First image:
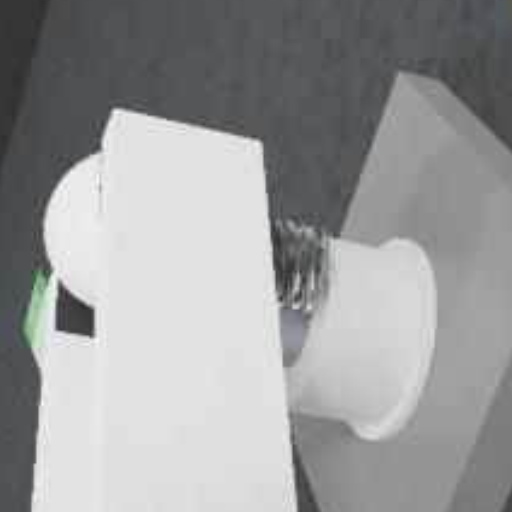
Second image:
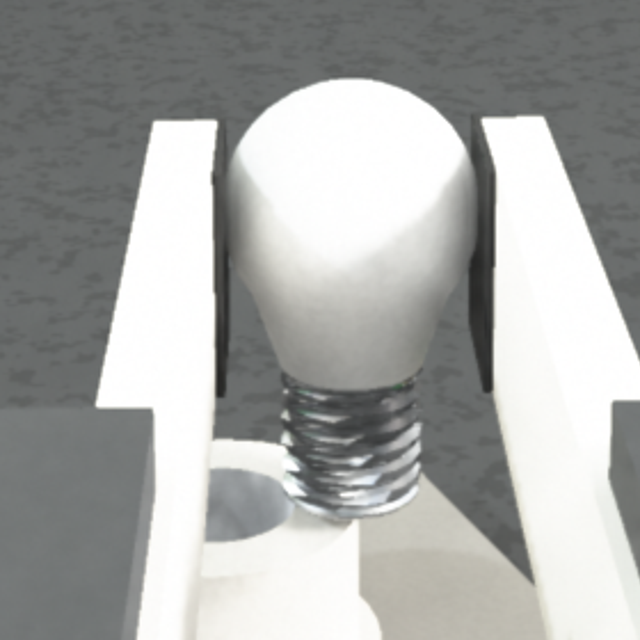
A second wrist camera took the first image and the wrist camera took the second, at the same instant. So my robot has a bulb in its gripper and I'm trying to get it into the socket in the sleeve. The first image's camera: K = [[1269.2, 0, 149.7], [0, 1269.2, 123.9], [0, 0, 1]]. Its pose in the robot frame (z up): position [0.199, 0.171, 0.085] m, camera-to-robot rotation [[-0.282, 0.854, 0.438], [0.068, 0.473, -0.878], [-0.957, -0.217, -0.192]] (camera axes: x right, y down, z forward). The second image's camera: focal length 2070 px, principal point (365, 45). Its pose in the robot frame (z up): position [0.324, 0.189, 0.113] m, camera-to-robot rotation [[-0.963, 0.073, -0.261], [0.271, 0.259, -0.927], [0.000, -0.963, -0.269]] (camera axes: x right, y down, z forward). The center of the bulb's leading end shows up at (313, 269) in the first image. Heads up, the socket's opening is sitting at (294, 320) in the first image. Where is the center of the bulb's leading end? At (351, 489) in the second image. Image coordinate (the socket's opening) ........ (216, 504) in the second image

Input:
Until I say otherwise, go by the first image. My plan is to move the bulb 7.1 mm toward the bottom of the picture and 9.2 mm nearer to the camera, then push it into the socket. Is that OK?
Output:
Not yet. That move goes the wrong way. Move the bulb 7.1 mm toward the bottom of the picture and 9.2 mm further from the camera. Then guide it straight in.
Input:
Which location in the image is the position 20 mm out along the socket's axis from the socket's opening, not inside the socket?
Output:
(155, 292)
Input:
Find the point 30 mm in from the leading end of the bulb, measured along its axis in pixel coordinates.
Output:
(92, 223)
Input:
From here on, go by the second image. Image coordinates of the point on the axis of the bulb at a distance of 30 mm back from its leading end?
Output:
(350, 155)
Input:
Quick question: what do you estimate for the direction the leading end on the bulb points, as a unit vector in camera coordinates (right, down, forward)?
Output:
[0.00, 0.96, 0.27]
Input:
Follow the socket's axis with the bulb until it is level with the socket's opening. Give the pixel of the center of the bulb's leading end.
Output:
(351, 508)
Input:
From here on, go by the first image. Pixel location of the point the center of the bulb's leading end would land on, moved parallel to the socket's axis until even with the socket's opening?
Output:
(326, 272)
